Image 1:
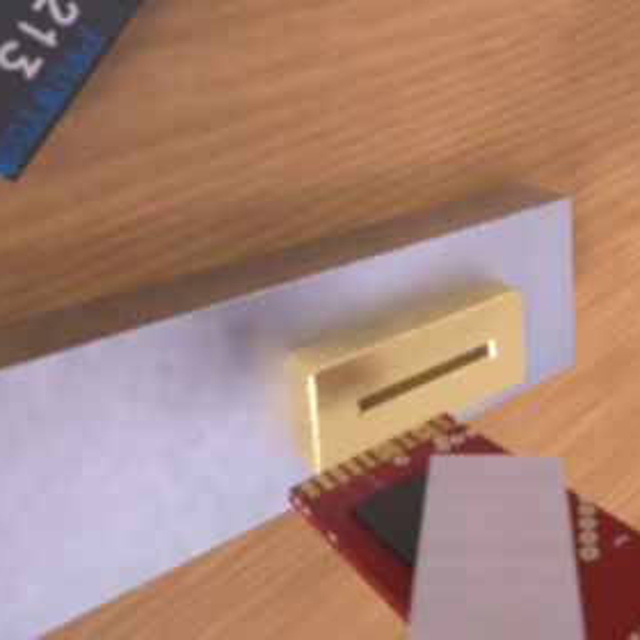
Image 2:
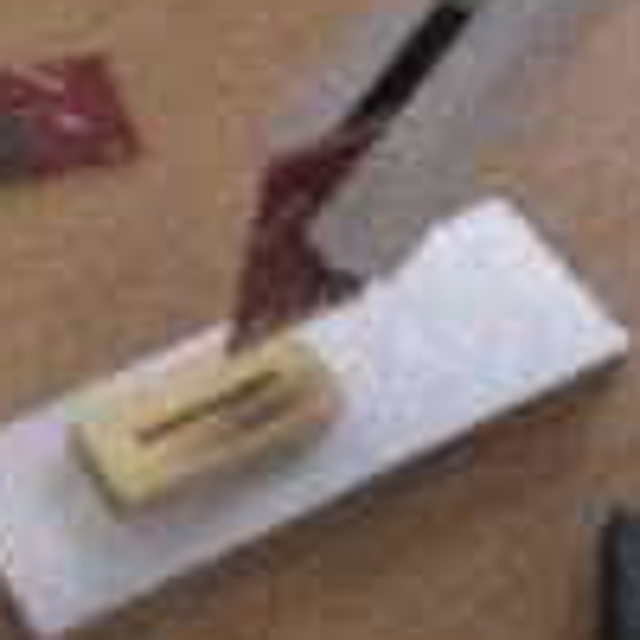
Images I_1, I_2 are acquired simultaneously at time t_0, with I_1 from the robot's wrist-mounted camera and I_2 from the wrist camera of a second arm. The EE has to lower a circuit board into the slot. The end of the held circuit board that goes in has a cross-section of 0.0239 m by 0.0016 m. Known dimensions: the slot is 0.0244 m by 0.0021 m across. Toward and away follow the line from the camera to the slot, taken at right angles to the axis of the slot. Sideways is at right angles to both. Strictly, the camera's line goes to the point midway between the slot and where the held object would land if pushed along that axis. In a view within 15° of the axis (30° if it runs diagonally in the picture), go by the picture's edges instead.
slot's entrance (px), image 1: (431, 376)
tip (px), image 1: (371, 452)
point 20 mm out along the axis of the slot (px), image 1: (518, 432)
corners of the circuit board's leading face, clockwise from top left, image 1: (286, 488), (444, 411), (445, 422), (287, 500)
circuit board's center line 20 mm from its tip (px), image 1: (464, 524)
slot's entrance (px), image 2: (208, 404)
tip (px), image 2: (295, 323)
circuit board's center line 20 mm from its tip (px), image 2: (317, 242)
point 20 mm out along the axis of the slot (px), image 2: (221, 322)
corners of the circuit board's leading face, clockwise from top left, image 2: (223, 351), (358, 288), (365, 296), (229, 360)
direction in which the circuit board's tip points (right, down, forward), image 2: [-0.06, 0.57, 0.82]
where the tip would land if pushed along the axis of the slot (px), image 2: (288, 355)
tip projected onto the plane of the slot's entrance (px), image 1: (342, 427)
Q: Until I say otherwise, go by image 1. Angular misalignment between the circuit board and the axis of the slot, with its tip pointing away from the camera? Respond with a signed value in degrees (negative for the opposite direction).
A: 2
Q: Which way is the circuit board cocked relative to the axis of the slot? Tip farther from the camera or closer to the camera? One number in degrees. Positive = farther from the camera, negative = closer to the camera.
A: 2
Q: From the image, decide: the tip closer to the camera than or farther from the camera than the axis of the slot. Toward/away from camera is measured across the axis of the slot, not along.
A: closer
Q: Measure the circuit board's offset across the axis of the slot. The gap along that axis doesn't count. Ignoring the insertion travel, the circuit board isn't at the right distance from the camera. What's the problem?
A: It's too close to the camera.
